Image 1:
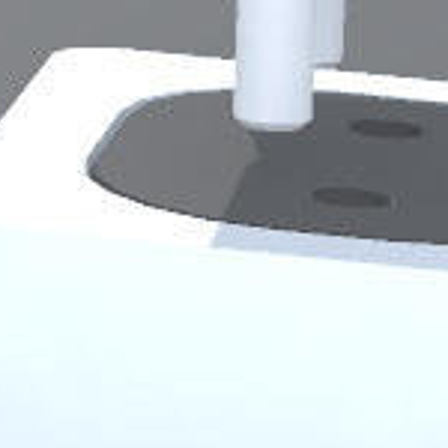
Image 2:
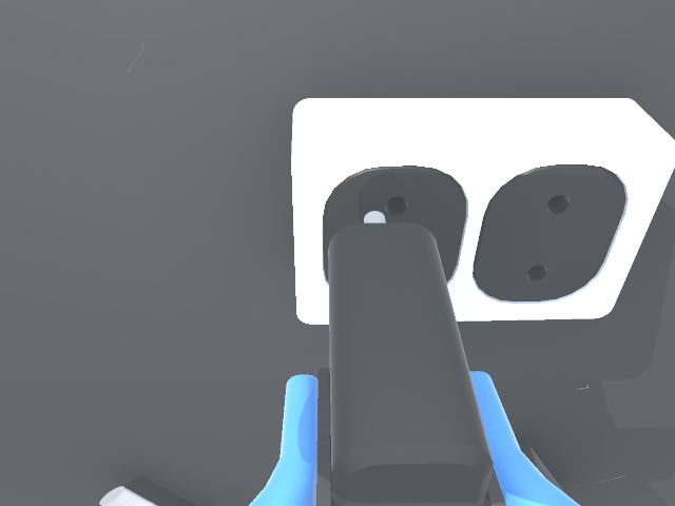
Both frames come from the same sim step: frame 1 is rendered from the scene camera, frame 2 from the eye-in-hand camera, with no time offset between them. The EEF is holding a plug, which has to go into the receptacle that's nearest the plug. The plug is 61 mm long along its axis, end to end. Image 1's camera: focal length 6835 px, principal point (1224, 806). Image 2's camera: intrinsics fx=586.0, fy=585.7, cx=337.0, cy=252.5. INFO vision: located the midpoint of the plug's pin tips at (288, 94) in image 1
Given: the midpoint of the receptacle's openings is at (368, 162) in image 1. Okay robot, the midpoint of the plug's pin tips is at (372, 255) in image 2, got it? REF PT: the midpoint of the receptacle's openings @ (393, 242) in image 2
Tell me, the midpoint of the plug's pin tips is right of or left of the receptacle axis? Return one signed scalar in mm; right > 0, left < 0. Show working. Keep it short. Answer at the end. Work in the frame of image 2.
Tip at (372, 255), receptacle at (393, 242)
Gap along the axis ≈ 3.6 mm
Pushed straight in, it lands at (371, 244)
Its miss has a component of 22.2 px left
Scale that way ≈ 4.62 px/mm
Offset = 22.2 / 4.62 = 4.8 mm
=> -4.8
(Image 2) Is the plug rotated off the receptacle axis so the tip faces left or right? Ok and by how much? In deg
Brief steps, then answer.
Tip at (372, 255)
50 mm back along its center line: (396, 468)
If it were straight, that would be at (404, 471)
The difference has a component of 6.7 px left
At about 6.88 px/mm, that's 6.7 / 6.88 = 1.0 mm
Its back end leans asin(1.0 / 50) = 1° that way, so its tip points right
=> Right, 1°
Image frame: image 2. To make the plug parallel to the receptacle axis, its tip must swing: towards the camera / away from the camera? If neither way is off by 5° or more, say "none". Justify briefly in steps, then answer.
If it were straight, the plug would be seen about 40° from end-on
It's seen about 38° from end-on
Its back end leans 40 - 38 = 2° towards the camera, so its tip points away from the camera
=> none
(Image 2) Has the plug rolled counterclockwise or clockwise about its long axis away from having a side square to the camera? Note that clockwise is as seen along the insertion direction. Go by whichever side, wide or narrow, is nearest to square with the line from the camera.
Clockwise
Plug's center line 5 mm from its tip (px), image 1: (292, 8)
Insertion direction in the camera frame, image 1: [-0.11, 0.95, 0.30]
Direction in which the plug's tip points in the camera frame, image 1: [-0.08, 0.96, 0.28]
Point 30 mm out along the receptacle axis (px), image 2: (413, 346)
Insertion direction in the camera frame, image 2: [-0.05, -0.63, 0.78]
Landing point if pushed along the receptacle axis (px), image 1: (284, 156)
